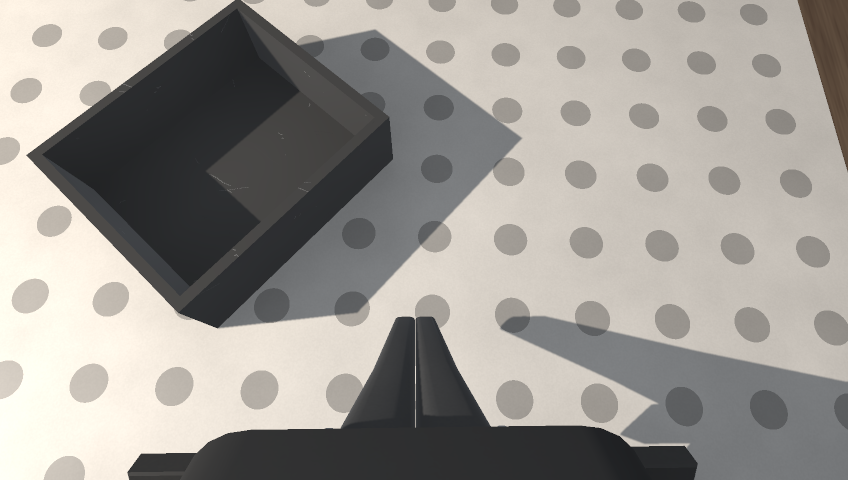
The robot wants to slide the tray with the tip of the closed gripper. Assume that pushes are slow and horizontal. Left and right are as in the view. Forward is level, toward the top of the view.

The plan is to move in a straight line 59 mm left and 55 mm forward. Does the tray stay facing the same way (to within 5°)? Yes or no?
Yes

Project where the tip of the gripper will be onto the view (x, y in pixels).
(262, 179)

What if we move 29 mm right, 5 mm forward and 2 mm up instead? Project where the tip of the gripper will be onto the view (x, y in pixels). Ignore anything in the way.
(499, 308)
